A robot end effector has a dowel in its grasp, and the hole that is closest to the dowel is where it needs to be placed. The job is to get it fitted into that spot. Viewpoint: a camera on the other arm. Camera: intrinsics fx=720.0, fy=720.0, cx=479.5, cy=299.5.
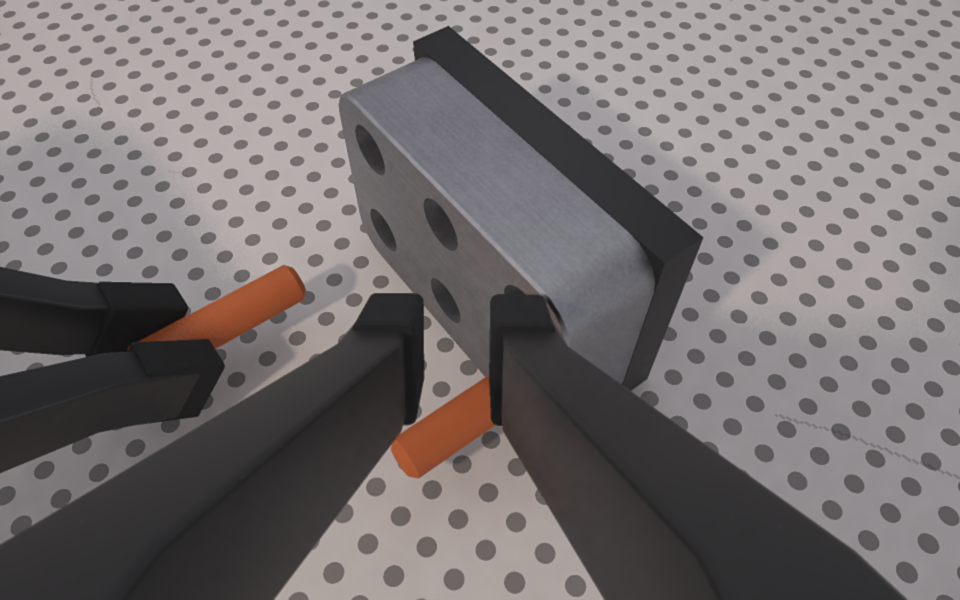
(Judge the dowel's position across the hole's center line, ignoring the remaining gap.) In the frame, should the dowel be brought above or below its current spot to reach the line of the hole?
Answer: Above
